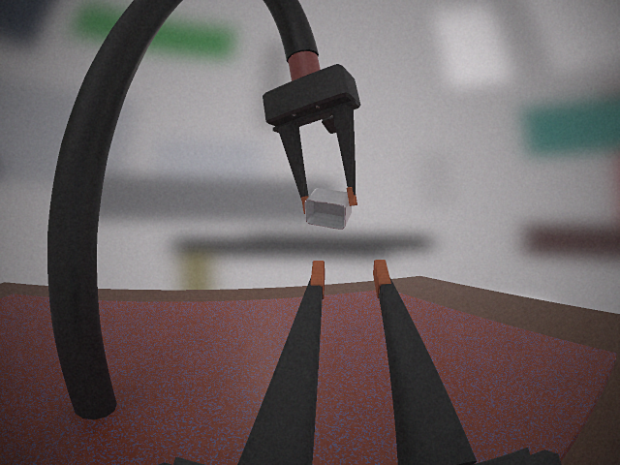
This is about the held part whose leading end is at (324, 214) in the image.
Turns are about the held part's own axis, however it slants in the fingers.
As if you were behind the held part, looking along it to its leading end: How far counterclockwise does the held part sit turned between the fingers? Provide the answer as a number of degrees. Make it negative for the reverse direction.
+20

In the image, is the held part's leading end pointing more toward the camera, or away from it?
Toward

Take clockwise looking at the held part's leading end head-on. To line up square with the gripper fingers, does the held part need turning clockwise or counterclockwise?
Counterclockwise

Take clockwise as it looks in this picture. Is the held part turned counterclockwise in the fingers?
No
